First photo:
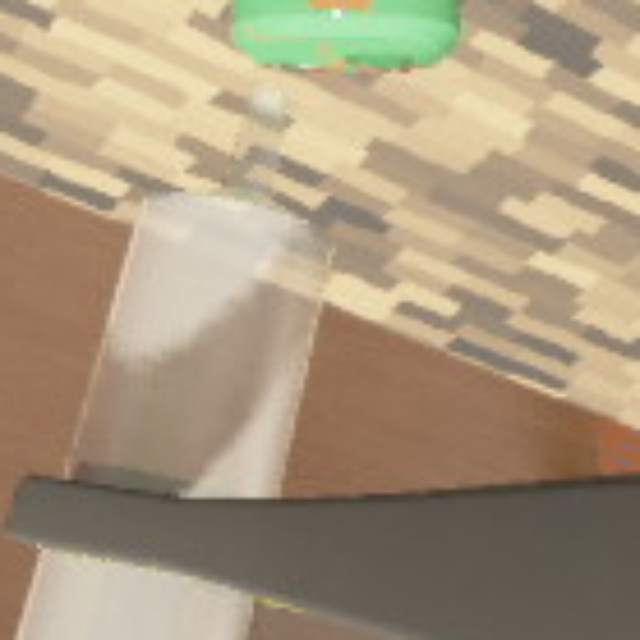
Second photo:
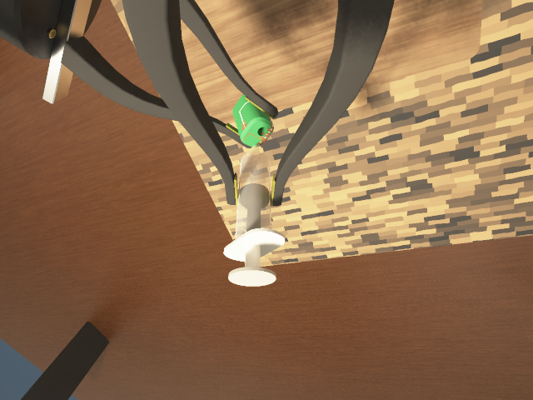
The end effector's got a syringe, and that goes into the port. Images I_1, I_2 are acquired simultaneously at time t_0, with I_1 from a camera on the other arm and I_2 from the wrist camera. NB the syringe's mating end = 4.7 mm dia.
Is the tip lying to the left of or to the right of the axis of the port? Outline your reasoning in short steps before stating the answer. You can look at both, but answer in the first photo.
Tip at [271, 96], port at [378, 59]
Gap along the axis ≈ 3.4 mm
Pushed straight in, it lands at [272, 60]
Its miss has a component of 106.2 px left
Scale that way ≈ 10.7 px/mm
Offset = 106.2 / 10.7 = 9.9 mm
=> left
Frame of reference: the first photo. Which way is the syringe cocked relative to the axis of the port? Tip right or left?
right
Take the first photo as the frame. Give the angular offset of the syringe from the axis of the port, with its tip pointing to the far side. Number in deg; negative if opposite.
9
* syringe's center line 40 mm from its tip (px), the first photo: [155, 546]
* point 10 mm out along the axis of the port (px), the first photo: [377, 166]
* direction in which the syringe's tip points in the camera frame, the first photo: [0.20, -0.88, 0.44]
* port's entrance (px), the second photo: [262, 131]
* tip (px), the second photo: [255, 147]
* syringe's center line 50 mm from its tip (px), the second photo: [253, 215]
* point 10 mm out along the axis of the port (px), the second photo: [266, 141]
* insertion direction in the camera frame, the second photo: [-0.25, -0.75, 0.61]
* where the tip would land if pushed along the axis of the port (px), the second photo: [254, 143]
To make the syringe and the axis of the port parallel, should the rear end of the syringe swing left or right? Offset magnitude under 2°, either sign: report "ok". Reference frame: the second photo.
right
